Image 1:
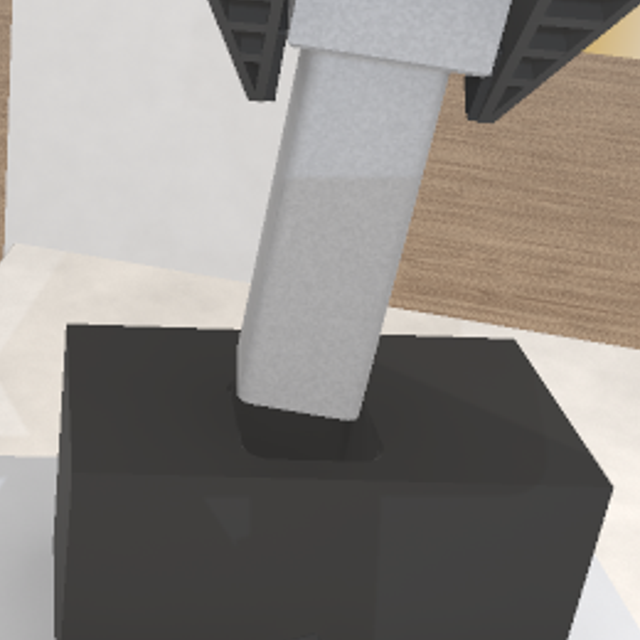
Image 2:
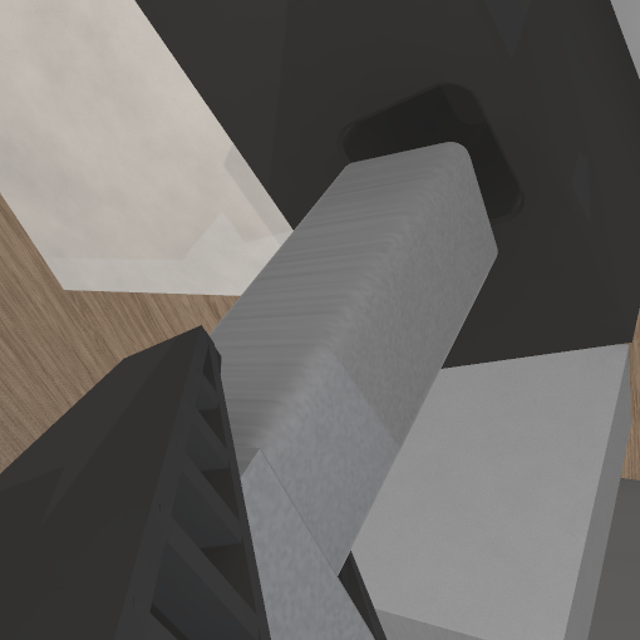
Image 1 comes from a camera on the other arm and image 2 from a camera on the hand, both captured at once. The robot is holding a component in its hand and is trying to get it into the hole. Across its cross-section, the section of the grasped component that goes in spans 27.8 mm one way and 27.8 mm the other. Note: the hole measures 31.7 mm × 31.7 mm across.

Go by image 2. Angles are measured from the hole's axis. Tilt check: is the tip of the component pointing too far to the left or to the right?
right

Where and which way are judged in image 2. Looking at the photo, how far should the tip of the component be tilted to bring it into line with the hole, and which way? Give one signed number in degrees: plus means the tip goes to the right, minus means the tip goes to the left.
-3°

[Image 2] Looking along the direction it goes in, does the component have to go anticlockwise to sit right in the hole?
Yes

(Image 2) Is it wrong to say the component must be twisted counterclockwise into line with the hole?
No

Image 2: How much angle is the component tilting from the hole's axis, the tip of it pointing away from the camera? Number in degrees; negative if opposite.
2

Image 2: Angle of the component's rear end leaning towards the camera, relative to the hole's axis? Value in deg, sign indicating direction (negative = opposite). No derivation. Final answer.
2

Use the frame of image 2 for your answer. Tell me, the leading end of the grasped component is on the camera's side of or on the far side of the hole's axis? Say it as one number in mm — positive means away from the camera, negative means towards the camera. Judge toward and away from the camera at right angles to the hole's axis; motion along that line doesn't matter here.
1.8

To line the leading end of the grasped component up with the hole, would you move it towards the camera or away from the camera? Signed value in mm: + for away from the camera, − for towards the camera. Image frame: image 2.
-1.8
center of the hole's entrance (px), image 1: (302, 417)
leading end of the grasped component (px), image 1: (296, 379)
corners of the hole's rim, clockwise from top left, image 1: (227, 379), (352, 383), (384, 459), (247, 455)
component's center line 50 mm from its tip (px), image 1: (341, 185)
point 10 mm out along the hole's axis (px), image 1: (308, 382)
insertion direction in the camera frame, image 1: [-0.06, 0.90, 0.44]
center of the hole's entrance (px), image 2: (427, 172)
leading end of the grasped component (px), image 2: (418, 213)
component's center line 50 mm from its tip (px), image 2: (316, 372)
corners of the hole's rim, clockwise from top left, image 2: (331, 135), (461, 77), (528, 211), (400, 247)
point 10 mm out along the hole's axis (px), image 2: (412, 199)
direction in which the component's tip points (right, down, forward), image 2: [0.47, -0.66, 0.58]
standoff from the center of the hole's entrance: 10.8 mm
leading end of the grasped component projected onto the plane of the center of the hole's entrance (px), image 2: (434, 184)
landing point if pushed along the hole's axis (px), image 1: (290, 417)

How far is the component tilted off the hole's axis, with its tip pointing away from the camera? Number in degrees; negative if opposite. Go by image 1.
-1
